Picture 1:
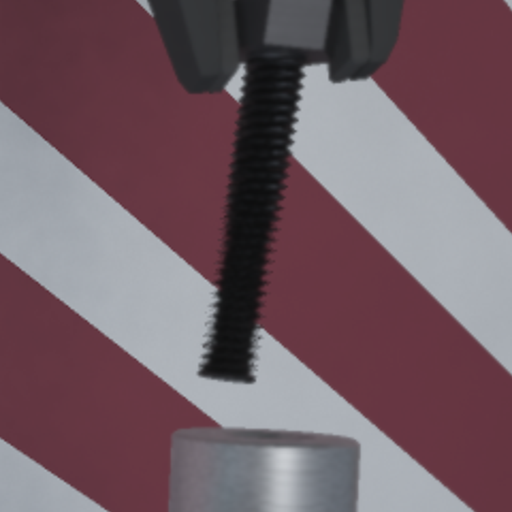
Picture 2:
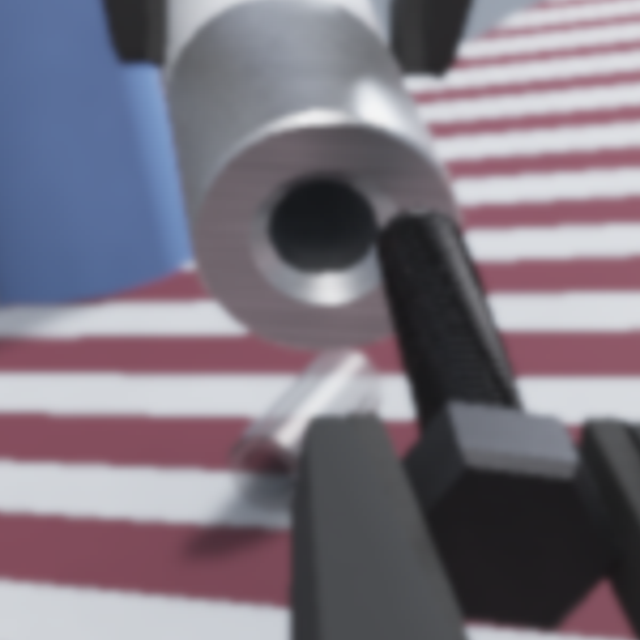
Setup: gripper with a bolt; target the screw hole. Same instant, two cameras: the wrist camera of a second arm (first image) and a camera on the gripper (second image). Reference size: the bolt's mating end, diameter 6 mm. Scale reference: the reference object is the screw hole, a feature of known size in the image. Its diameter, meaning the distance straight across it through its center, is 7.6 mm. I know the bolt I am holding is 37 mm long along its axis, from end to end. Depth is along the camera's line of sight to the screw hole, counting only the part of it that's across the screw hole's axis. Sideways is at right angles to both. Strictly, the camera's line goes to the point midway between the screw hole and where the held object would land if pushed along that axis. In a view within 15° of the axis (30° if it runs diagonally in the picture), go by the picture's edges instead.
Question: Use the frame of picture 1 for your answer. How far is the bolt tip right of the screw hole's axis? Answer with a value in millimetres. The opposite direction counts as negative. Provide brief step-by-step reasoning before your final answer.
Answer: Tip at (225, 379), screw hole at (263, 435)
Gap along the axis ≈ 5.8 mm
Pushed straight in, it lands at (223, 436)
Its miss has a component of 40.2 px left
Scale that way ≈ 10.24 px/mm
Offset = 40.2 / 10.24 = 3.9 mm
Final answer: -3.9
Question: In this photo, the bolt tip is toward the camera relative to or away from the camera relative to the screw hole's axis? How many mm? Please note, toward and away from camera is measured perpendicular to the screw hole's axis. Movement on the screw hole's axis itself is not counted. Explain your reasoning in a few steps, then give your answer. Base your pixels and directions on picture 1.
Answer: Picture 1: tip at (225, 379), screw hole at (263, 435)
Picture 2: tip at (420, 247), screw hole at (325, 237)
Let g be the gap along the axis, d the offset away from picture 1's camera, and s the offset to the right in picture 1
s ≈ -3.9 mm
In picture 1 it looks 5.5 mm out along the axis: 1.0 g + 0.08 d = 5.5
In picture 2 it looks 2.1 mm out along the axis: 0.49 g + 0.68 d - 0.55 s = 2.1
Solving: g = 5.8 mm, d = -4.3 mm
Final answer: Toward, 4.3 mm
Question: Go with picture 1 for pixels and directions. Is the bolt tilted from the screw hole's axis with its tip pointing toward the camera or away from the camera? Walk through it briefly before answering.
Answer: If it were straight, the bolt would be seen about 89° from end-on
It's seen about 85° from end-on
Its tail end leans 89 - 85 = 4° toward the camera, so its tip points away from the camera
Final answer: Away
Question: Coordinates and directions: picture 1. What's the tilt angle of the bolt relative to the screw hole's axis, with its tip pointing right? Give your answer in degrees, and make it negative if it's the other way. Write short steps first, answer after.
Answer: Tip at (225, 379)
30 mm back along its center line: (274, 73)
If it were straight, that would be at (239, 77)
The difference has a component of 34.9 px right
At about 10.8 px/mm, that's 34.9 / 10.8 = 3.2 mm
Its tail end leans asin(3.2 / 30) = 6° that way, so its tip points left
Final answer: -6
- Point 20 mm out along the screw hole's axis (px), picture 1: (272, 241)
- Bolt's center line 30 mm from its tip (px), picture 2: (488, 477)
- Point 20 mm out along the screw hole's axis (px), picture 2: (376, 396)
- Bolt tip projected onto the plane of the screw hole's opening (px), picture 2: (404, 206)
